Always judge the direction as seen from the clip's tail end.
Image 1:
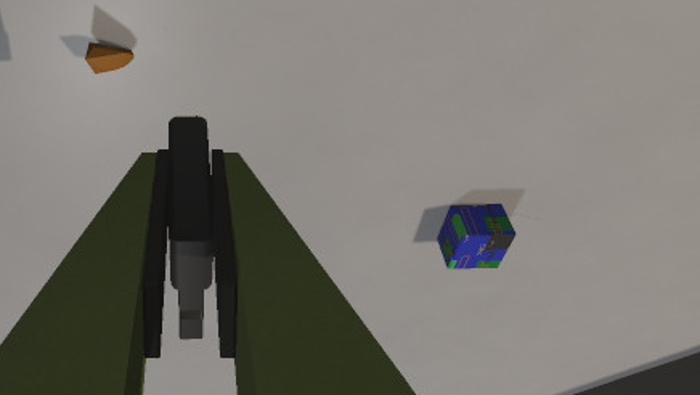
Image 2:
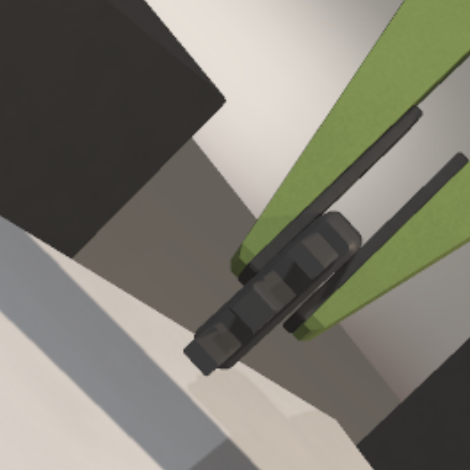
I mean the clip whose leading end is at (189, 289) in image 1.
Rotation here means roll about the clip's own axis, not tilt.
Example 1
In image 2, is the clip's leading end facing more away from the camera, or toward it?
toward

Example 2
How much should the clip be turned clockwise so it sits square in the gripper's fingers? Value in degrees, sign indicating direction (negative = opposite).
2

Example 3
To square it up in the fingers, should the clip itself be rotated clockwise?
yes
